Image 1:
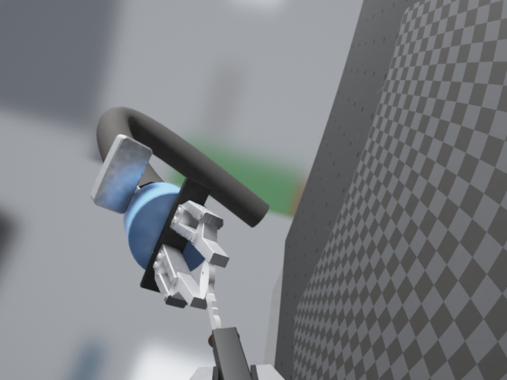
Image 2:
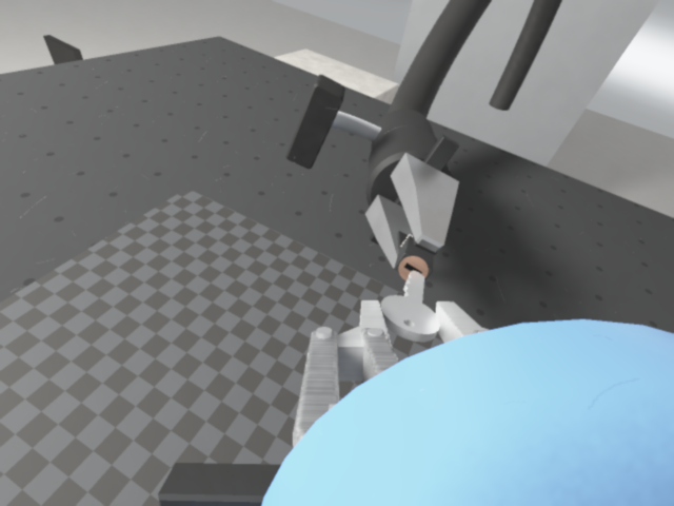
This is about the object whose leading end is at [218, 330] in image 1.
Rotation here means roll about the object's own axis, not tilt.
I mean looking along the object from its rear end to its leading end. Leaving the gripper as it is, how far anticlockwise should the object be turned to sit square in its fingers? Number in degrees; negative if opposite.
14
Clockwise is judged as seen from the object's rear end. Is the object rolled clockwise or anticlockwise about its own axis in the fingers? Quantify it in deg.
clockwise, 14°
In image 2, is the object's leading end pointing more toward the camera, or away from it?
away
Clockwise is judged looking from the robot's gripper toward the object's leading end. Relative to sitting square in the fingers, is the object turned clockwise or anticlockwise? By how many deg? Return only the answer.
clockwise, 14°
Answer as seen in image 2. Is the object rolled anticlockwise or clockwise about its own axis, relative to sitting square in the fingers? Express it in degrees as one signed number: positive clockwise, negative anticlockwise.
14
